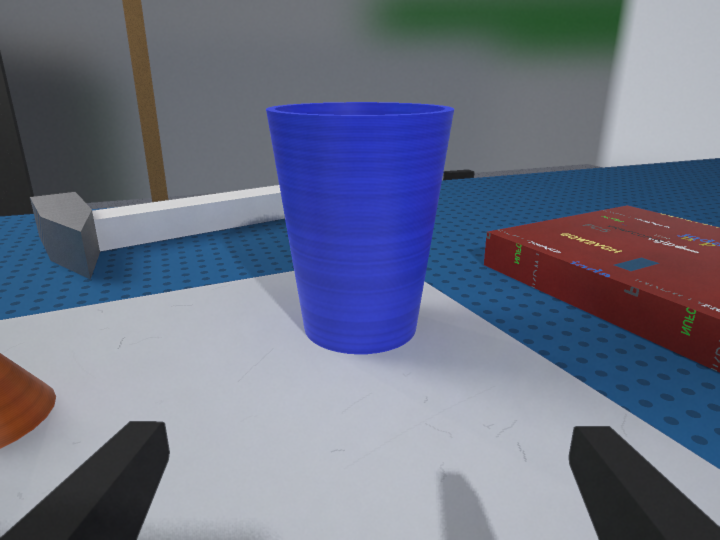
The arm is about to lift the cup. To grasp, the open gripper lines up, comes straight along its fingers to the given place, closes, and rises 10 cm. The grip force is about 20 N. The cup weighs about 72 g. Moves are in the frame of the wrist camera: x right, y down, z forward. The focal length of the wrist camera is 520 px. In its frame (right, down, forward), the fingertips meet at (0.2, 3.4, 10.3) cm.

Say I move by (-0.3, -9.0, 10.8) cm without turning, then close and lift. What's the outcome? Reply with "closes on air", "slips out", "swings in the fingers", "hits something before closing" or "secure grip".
secure grip

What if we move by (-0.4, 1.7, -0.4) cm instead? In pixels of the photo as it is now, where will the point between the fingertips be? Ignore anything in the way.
(349, 536)
